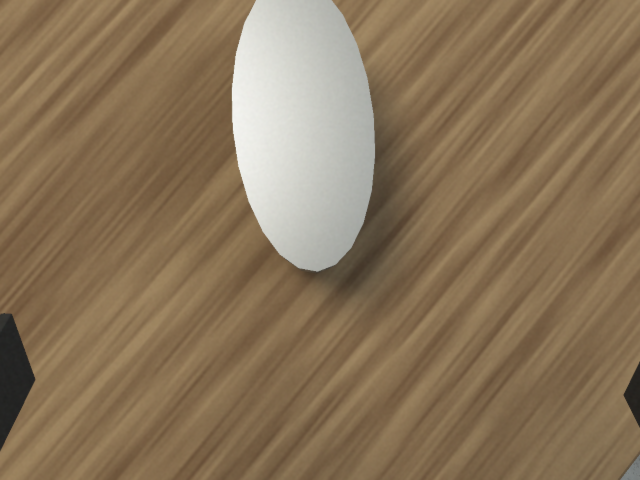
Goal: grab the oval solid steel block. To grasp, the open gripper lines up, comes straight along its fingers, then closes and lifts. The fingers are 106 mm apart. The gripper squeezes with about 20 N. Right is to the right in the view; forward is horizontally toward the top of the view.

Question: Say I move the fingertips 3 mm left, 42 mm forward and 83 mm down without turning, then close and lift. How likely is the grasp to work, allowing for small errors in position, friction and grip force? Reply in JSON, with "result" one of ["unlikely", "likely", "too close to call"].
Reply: {"result": "too close to call"}

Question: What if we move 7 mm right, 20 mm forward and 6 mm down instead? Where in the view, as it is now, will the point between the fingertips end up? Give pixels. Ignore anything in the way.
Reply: [370, 241]

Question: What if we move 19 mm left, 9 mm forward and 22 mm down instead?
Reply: [239, 299]

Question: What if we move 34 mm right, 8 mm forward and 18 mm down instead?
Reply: [497, 304]

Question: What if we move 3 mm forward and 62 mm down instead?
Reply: [325, 316]

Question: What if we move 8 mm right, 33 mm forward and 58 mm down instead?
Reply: [354, 206]

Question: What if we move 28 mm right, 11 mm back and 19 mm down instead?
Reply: [469, 397]

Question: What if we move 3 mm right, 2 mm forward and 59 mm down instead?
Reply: [335, 319]
